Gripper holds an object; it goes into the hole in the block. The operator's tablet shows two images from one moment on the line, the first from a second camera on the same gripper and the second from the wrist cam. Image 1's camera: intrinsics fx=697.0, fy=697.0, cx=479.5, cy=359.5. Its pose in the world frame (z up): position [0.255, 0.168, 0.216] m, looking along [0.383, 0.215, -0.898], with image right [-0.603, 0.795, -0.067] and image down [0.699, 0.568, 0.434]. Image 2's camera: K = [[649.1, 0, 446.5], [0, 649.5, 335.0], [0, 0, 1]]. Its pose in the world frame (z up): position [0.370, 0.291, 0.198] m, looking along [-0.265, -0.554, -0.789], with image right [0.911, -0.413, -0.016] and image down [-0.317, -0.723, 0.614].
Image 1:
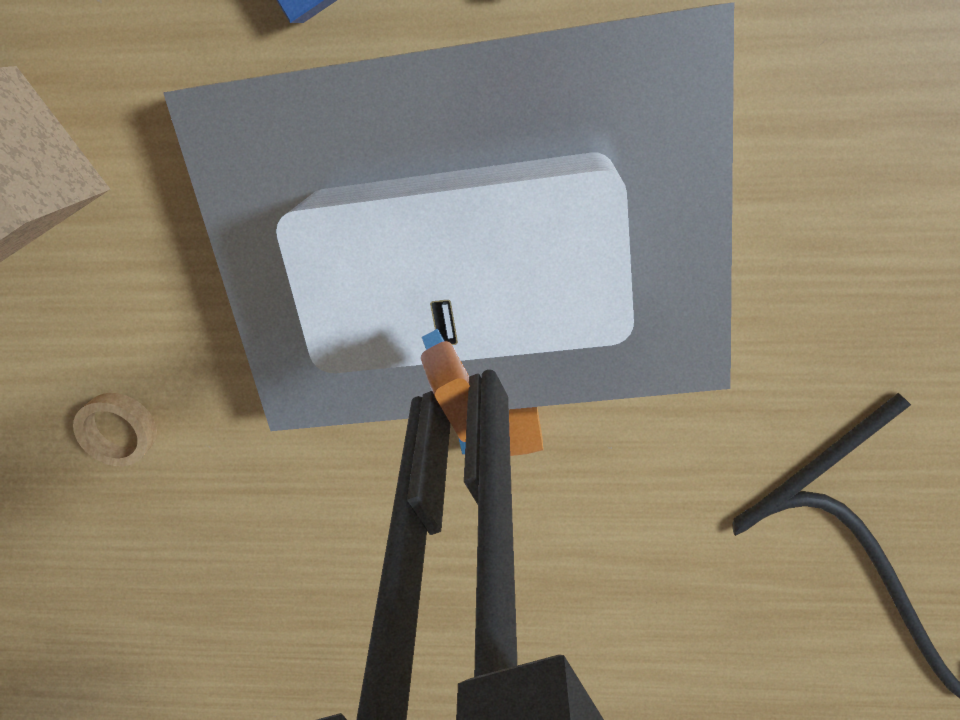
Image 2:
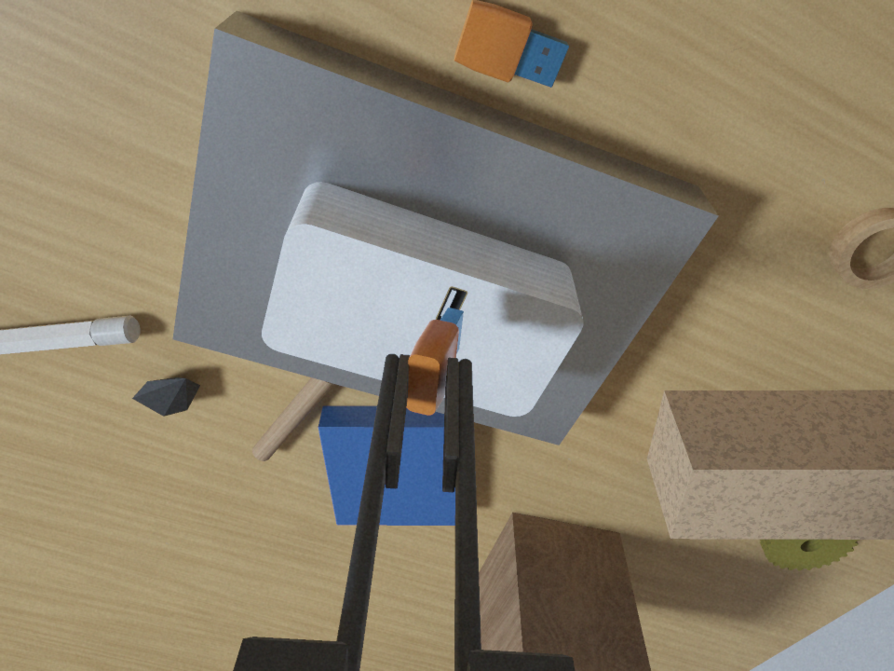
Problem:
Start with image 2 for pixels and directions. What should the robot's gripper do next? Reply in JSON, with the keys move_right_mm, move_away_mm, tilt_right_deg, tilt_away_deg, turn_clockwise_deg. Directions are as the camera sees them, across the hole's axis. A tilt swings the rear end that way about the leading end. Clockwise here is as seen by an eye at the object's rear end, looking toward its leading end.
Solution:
{"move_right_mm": -0.7, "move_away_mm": 2.0, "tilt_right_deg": 14, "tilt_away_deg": 9, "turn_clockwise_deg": 16}
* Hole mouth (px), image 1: [444, 323]
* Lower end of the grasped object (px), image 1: [439, 351]
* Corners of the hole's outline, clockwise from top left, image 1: [431, 302], [449, 300], [456, 343], [439, 345]
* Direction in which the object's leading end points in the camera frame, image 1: [-0.22, -0.45, 0.87]
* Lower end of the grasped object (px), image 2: [453, 328]
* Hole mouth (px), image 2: [451, 306]
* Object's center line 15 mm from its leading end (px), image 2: [438, 355]
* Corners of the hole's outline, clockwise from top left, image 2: [450, 286], [467, 292], [451, 325], [435, 320]
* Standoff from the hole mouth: 13 mm
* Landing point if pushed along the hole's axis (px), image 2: [453, 300]
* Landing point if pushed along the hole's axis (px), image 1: [445, 330]
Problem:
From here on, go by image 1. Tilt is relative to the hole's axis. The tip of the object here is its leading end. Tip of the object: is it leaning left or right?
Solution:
Left.
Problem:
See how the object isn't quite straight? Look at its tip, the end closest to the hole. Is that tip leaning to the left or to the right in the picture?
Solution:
Left
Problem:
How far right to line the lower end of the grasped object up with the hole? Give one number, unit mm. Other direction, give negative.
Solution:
-1
